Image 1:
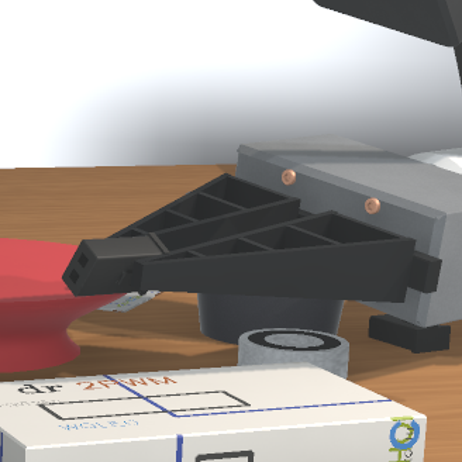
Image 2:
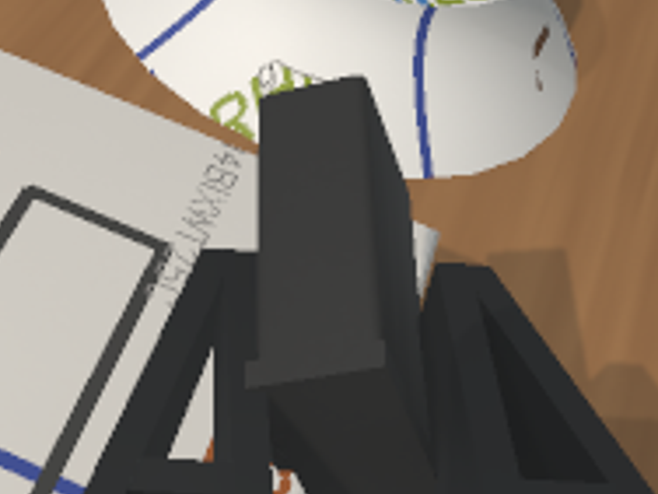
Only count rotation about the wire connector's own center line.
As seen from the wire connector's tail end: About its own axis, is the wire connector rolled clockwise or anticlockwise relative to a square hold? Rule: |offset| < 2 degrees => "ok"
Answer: Anticlockwise
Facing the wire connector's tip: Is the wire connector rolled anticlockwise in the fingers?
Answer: No
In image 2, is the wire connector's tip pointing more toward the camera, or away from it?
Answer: Away
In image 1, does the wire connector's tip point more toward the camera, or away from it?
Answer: Toward
